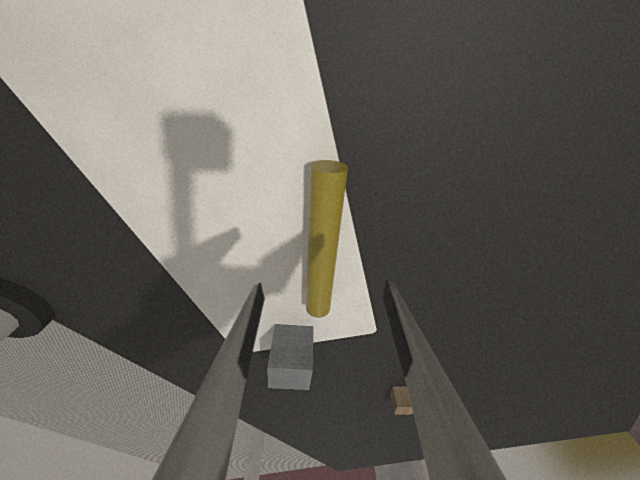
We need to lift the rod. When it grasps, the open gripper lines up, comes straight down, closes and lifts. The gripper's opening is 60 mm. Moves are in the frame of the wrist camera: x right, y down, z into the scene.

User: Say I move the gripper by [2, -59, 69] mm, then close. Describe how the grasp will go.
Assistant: It slips out as the fingers close.

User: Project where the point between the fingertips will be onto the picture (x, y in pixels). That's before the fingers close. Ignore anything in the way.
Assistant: [325, 195]

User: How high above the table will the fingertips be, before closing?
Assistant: 27 mm
